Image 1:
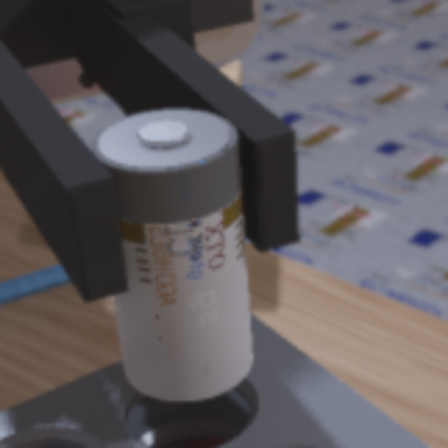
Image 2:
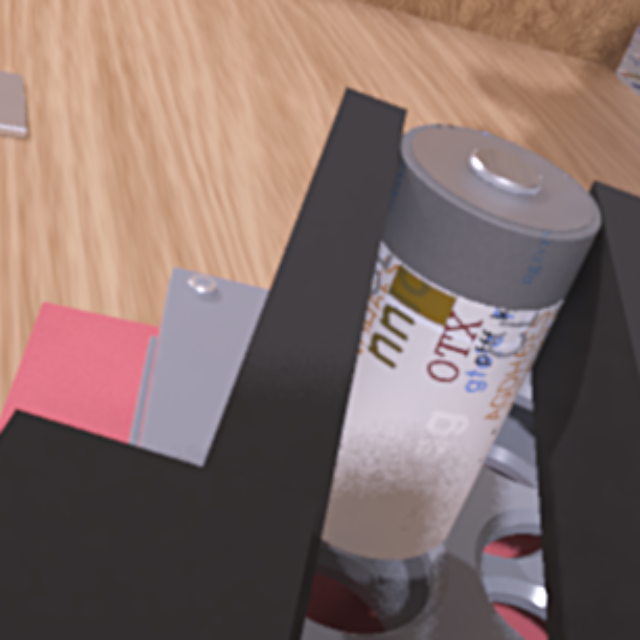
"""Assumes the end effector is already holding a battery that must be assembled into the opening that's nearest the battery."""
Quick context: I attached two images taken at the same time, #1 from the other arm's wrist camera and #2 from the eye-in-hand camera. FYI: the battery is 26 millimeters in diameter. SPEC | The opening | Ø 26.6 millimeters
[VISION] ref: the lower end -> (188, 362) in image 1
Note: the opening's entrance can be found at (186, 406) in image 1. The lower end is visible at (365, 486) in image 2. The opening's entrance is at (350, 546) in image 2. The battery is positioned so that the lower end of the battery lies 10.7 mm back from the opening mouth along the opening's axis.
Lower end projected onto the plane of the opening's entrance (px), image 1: (193, 404)
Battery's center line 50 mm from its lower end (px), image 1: (164, 137)
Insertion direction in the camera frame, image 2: [-0.37, 0.85, 0.36]

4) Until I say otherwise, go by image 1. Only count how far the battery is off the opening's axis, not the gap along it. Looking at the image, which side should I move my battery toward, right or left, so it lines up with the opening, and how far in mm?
Left, 1.4 mm

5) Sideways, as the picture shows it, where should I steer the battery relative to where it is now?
Further left
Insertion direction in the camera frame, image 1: [0.05, 0.82, 0.57]
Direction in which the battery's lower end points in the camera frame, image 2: [-0.37, 0.85, 0.36]
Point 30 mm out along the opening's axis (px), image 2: (424, 380)
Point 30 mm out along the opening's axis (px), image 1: (173, 285)
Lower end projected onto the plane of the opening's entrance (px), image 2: (340, 543)

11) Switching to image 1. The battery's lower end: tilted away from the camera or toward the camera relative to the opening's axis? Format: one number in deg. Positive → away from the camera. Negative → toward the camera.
0.0
